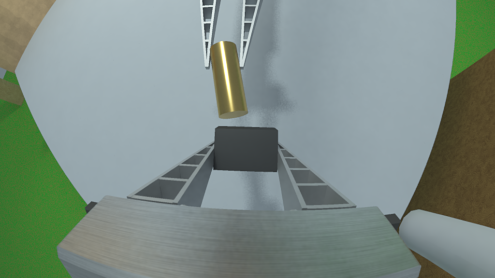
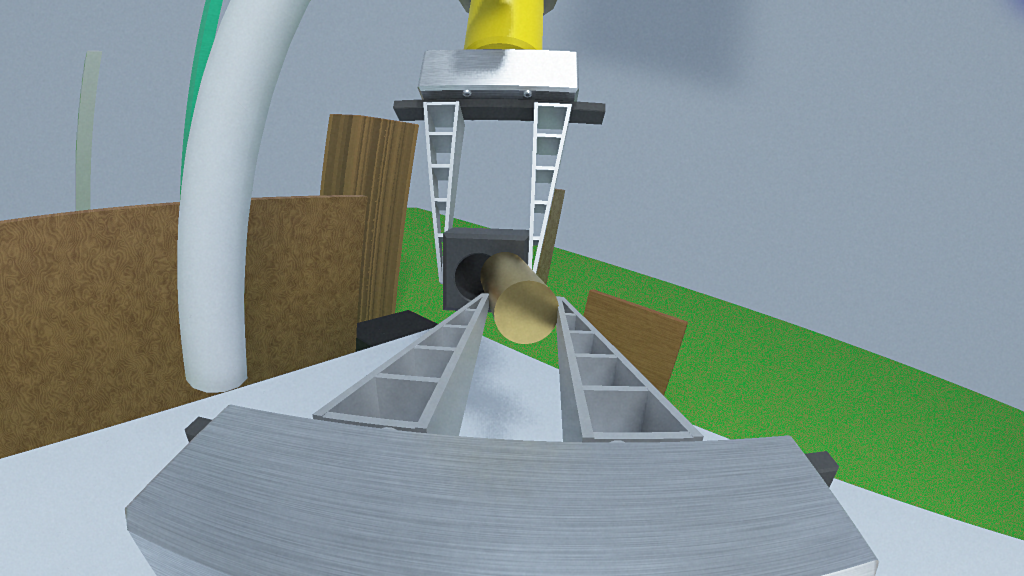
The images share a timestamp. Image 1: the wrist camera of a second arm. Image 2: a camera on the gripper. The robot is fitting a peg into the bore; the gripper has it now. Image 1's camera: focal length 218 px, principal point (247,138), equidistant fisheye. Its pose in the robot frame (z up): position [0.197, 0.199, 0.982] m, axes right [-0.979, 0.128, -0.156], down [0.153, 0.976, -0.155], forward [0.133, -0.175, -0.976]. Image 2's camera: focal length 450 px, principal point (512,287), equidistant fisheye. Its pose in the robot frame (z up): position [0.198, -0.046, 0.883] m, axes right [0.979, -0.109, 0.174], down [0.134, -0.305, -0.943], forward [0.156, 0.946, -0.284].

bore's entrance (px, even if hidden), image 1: (250,130)
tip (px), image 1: (233,115)
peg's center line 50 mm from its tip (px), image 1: (224,56)
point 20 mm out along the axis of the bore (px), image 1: (251,105)
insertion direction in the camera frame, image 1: [-0.03, 0.99, -0.10]
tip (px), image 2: (504,275)
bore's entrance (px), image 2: (478,278)
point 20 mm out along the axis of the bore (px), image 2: (473,288)
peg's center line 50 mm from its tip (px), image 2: (523,306)
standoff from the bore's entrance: 10.9 mm
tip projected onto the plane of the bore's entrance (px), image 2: (506,271)
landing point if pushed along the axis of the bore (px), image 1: (232,129)

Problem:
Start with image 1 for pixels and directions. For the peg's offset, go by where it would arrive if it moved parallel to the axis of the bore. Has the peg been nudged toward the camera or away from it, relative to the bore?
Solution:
Toward it

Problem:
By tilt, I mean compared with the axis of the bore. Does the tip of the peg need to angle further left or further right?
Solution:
Further left

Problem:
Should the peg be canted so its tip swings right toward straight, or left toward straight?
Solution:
Left

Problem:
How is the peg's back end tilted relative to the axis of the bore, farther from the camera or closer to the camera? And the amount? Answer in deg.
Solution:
farther, 1°

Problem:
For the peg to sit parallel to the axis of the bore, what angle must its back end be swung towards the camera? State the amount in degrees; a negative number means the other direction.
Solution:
1

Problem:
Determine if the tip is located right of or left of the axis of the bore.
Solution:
left

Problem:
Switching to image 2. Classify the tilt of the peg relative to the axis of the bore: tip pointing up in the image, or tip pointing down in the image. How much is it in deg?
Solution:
up, 1°

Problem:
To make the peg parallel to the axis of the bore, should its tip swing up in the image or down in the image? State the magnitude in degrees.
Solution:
down, 1°

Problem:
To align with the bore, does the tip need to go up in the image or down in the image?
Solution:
down
